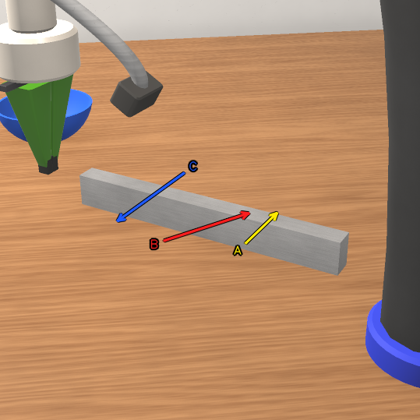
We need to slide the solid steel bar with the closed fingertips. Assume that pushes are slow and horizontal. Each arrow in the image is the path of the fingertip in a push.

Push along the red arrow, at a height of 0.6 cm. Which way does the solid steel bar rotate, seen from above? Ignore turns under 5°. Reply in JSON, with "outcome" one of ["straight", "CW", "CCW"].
{"outcome": "straight"}

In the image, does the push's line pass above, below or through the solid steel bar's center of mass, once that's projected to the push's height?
Through it

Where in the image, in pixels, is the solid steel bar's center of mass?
(203, 216)

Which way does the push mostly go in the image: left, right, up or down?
right

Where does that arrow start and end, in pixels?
From (164, 240) to (248, 213)
